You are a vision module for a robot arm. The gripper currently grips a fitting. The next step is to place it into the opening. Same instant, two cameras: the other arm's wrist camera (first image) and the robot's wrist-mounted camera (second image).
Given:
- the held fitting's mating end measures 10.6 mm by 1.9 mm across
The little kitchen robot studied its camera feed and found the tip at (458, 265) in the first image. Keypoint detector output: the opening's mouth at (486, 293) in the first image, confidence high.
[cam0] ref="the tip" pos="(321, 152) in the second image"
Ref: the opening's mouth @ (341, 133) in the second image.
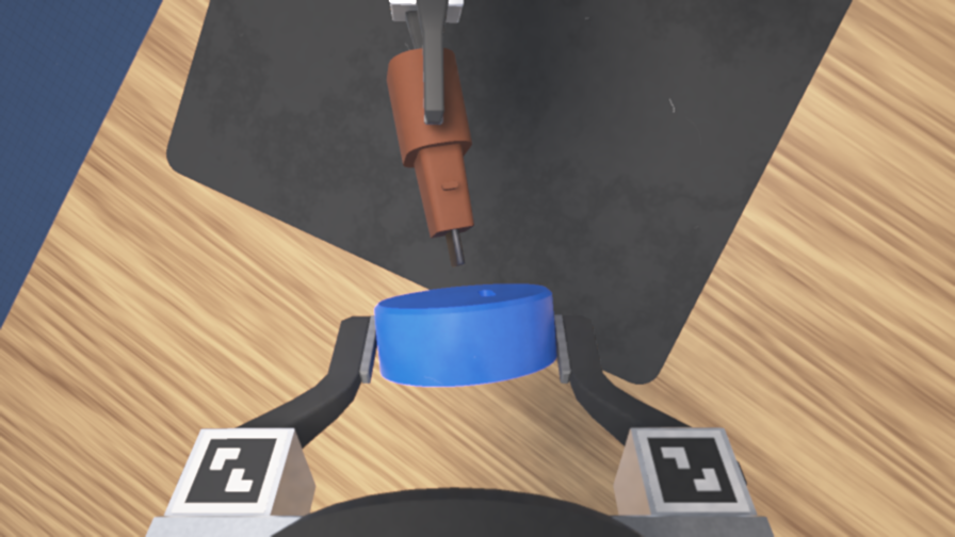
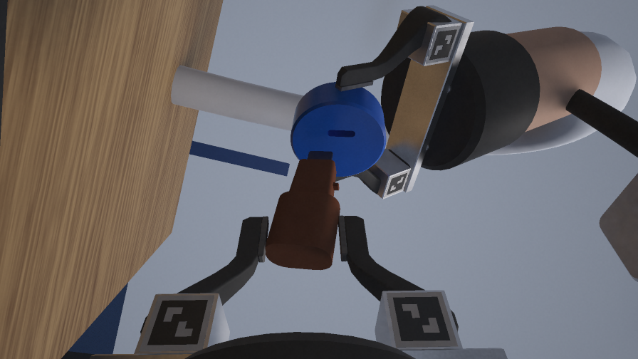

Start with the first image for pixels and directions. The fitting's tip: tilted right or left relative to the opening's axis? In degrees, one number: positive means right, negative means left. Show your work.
Tip at (458, 265)
50 mm back along its center line: (420, 69)
If it were straight, that would be at (439, 60)
The difference has a component of 21.5 px left
At about 4.06 px/mm, that's 21.5 / 4.06 = 5.3 mm
Its rear end leans asin(5.3 / 50) = 6° that way, so its tip points right
Final answer: 6
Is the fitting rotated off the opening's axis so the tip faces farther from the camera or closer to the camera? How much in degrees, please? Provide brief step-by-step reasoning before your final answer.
If it were straight, the fitting would be seen about 86° from end-on
It's seen about 92° from end-on
Its rear end leans 92 - 86 = 6° farther from the camera, so its tip points closer to the camera
Final answer: closer, 6°
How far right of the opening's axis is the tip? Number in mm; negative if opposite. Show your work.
Tip at (458, 265), opening at (486, 293)
Gap along the axis ≈ 6.6 mm
Pushed straight in, it lands at (460, 291)
Its miss has a component of 25.4 px left
Scale that way ≈ 4.11 px/mm
Offset = 25.4 / 4.11 = 6.2 mm
Final answer: -6.2
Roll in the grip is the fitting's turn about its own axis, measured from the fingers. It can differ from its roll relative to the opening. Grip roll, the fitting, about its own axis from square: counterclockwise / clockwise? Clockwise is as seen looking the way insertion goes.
counterclockwise
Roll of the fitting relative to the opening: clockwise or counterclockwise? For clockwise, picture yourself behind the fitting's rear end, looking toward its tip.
counterclockwise
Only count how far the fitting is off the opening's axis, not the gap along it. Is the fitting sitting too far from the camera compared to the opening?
Yes
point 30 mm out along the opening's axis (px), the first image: (475, 165)
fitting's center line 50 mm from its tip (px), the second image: (298, 256)
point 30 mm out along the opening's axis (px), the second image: (340, 182)
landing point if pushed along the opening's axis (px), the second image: (321, 142)
